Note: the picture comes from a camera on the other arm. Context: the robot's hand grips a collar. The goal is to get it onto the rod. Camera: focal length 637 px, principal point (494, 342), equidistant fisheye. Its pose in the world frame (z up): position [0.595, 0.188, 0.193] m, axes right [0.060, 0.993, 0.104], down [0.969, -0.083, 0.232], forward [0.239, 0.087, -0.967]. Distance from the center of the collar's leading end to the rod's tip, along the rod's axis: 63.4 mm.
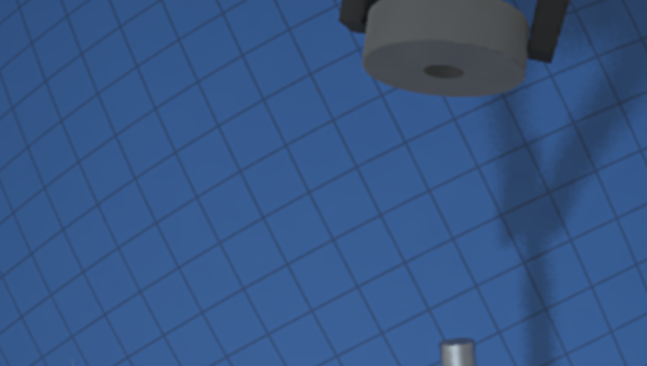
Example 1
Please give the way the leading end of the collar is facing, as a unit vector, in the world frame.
[0.98, -0.15, 0.16]
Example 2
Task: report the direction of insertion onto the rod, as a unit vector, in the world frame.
[1.00, 0.00, 0.03]
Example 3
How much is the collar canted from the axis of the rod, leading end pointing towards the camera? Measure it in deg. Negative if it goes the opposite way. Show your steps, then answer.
Leading end at (443, 71)
10 mm back along its center line: (447, 34)
If it were straight, that would be at (441, 32)
The difference has a component of 1.5 px farther from the camera
At about 1.11 px/mm, that's 1.5 / 1.11 = 1.4 mm
Its tail end leans asin(1.4 / 10) = 8° that way, so its leading end points closer to the camera
Final answer: 8
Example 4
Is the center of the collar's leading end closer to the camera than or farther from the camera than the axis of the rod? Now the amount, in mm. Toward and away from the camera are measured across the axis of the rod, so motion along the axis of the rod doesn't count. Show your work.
Leading end at (443, 71), rod at (456, 341)
Gap along the axis ≈ 63.4 mm
Pushed straight on, it lands at (461, 335)
Its miss has a component of 5.5 px farther from the camera
Scale that way ≈ 0.85 px/mm
Offset = 5.5 / 0.85 = 6.5 mm
Final answer: farther, 6.5 mm
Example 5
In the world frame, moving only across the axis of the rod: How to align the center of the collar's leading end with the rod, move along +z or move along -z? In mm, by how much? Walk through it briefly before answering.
Move right ≈ -1.2 mm, along [0.00, 1.00, 0.03]
Move farther from the camera ≈ -6.5 mm, along [0.03, 0.03, -1.00]
z: -1.2 × 0.03 + -6.5 × -1.0 = 6.5 mm
Final answer: +z, 6.5 mm
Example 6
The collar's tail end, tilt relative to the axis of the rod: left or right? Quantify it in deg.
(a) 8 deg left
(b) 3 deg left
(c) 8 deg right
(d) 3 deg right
c
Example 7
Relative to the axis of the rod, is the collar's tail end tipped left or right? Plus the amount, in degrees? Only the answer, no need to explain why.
right, 8 deg
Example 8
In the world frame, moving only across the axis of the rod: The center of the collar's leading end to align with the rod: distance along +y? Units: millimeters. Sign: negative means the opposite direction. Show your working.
Move right ≈ -1.2 mm, along [0.00, 1.00, 0.03]
Move farther from the camera ≈ -6.5 mm, along [0.03, 0.03, -1.00]
y: -1.2 × 1.0 + -6.5 × 0.03 = -1.4 mm
Final answer: -1.4
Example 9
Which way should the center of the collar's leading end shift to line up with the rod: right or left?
left
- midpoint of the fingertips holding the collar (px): (446, 39)
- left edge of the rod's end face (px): (438, 342)
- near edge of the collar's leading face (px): (443, 40)
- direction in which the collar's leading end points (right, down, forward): [-0.07, 1.00, 0.06]
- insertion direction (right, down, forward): [0.06, 0.98, 0.21]
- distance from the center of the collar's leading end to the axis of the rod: 6.6 mm
